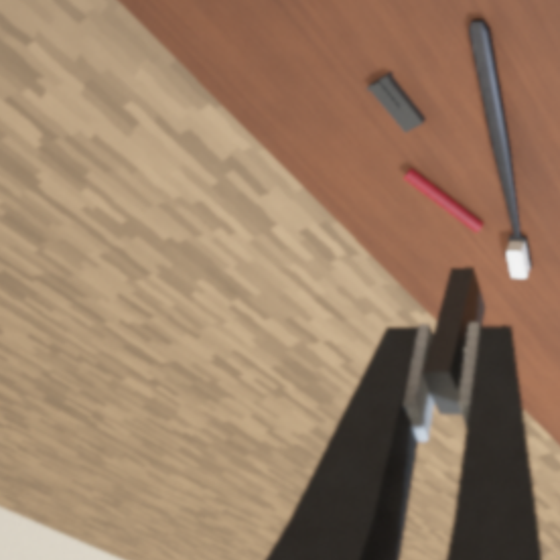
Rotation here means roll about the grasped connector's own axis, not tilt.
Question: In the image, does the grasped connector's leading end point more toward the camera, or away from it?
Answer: Away

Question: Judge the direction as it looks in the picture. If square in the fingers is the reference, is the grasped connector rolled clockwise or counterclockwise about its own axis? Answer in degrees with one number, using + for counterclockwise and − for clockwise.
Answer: 5
